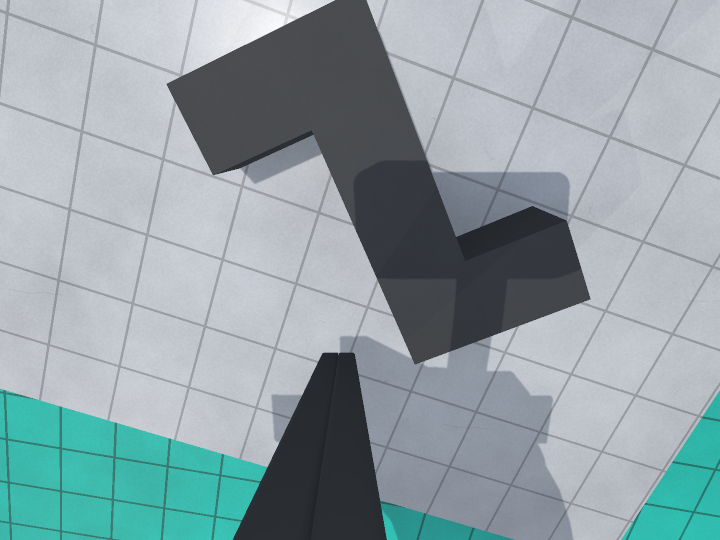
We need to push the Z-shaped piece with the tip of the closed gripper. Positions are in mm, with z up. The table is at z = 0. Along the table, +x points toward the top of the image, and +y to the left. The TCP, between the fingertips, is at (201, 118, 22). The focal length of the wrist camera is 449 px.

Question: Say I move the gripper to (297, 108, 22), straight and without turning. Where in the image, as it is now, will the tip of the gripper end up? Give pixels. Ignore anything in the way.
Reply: (369, 53)

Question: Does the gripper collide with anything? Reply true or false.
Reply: true

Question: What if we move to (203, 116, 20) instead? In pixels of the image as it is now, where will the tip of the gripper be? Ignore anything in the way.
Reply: (344, 353)

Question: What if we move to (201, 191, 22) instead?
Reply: (126, 359)
